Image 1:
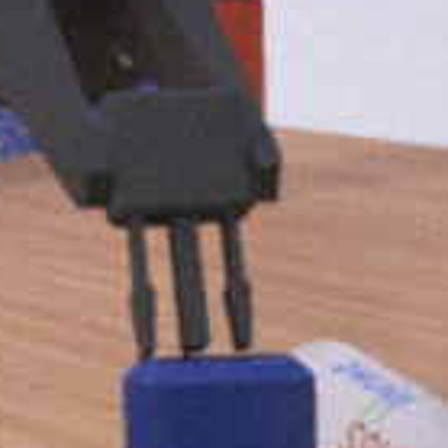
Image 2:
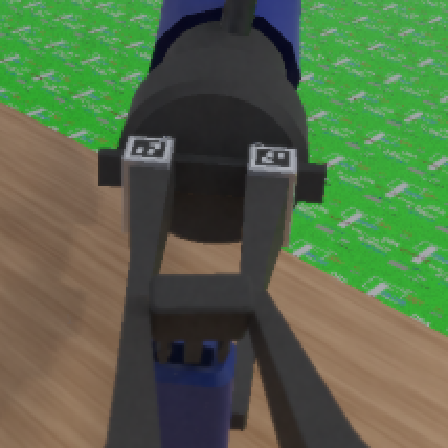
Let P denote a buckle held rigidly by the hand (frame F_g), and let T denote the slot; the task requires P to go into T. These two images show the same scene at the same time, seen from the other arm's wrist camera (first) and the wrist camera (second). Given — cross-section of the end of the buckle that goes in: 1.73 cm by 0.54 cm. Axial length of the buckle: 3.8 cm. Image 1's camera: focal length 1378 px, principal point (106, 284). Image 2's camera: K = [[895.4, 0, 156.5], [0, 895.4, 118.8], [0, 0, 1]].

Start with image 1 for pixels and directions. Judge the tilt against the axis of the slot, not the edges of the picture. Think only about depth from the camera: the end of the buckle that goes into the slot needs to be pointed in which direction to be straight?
Away from the camera
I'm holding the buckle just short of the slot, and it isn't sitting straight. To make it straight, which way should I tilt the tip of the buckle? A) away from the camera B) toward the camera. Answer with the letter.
A
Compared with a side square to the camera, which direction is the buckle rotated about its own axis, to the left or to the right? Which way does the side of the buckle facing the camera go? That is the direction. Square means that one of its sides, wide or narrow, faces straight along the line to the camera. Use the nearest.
Right
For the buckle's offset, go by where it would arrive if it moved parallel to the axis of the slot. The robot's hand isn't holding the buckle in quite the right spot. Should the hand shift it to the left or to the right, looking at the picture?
It should shift it to the right.
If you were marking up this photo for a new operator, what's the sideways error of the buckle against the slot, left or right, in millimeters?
Left, 3.7 mm
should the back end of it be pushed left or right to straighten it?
right
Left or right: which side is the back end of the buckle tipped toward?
Left
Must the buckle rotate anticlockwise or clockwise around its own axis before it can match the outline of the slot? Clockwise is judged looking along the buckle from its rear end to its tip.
Clockwise
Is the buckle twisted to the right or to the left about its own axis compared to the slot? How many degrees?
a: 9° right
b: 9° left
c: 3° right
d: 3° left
a
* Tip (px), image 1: (195, 351)
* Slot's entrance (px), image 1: (222, 357)
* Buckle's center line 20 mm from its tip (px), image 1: (181, 216)
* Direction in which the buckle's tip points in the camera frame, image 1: [0.09, 0.97, -0.24]
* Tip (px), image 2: (191, 352)
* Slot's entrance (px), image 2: (176, 353)
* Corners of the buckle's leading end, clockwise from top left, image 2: (158, 342), (223, 341), (224, 363), (159, 364)
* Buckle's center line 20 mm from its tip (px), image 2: (196, 323)
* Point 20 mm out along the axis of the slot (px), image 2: (176, 300)
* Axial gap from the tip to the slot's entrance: 1.1 mm
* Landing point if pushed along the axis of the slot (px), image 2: (191, 355)
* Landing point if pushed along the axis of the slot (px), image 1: (196, 358)
